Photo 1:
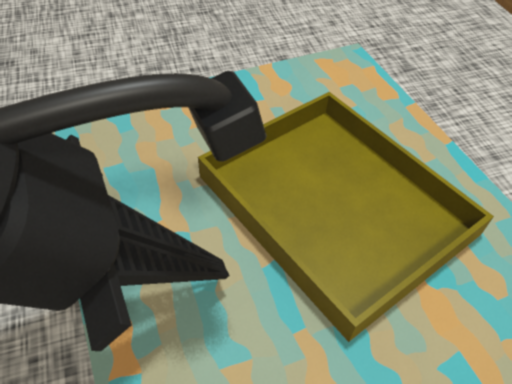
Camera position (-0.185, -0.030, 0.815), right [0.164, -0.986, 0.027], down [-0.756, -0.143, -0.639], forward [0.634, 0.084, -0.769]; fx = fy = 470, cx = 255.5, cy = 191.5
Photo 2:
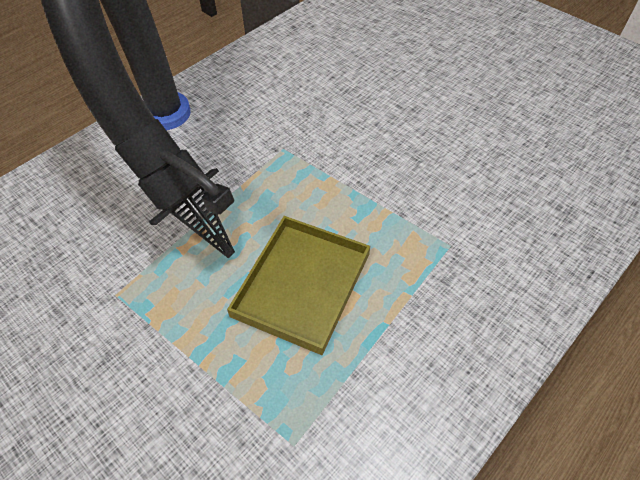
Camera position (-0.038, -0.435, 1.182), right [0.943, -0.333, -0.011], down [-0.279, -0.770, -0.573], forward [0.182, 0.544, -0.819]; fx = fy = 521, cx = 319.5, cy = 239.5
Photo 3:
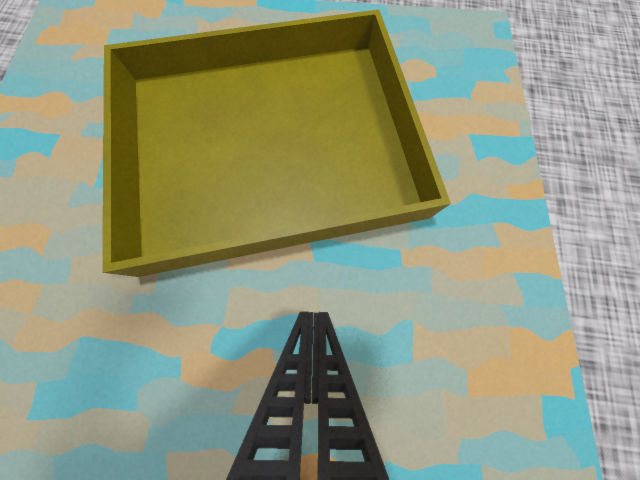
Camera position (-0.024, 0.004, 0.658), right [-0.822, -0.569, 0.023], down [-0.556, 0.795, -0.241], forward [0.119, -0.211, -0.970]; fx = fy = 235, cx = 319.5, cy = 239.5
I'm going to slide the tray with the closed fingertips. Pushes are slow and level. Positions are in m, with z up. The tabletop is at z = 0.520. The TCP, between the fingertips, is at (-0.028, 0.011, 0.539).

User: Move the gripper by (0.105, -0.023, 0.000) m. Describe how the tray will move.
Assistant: It slides, and turns clockwise by about 25° (seen from above).

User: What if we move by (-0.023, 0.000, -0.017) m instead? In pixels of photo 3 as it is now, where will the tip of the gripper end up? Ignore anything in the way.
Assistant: (348, 338)
